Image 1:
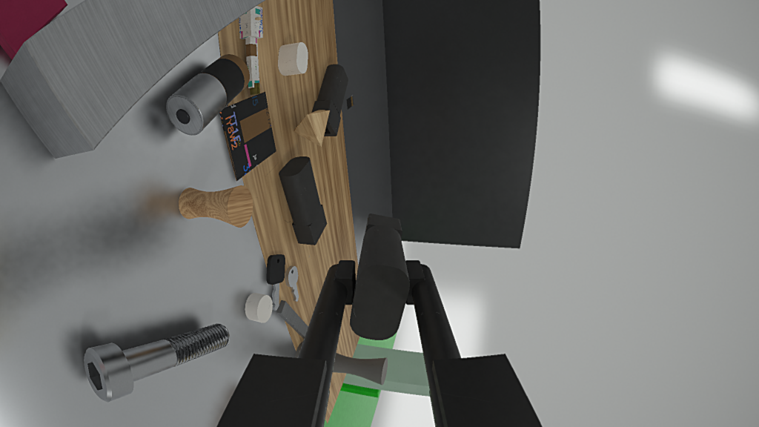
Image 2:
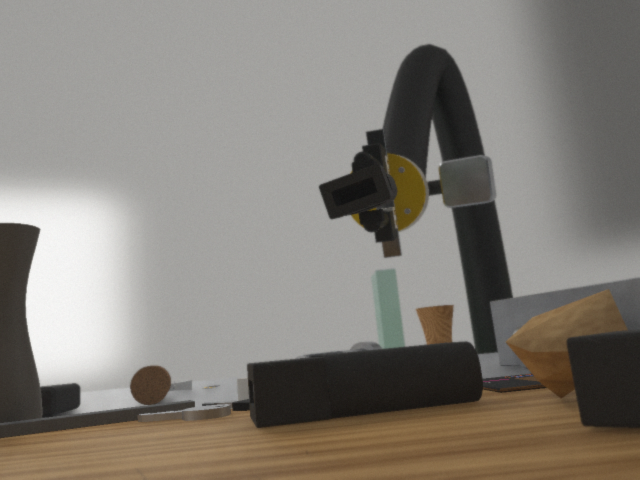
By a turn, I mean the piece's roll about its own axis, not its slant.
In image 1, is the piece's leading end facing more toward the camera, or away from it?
Away
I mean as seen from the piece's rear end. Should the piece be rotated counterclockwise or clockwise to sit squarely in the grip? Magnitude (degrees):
Counterclockwise, 11°
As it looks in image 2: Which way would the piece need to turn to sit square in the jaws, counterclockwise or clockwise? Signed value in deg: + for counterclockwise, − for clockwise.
-11
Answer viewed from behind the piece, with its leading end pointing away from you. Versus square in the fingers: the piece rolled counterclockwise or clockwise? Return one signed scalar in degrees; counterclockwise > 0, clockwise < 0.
-11
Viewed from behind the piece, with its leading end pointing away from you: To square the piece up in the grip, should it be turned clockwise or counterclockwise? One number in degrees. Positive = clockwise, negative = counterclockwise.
-11
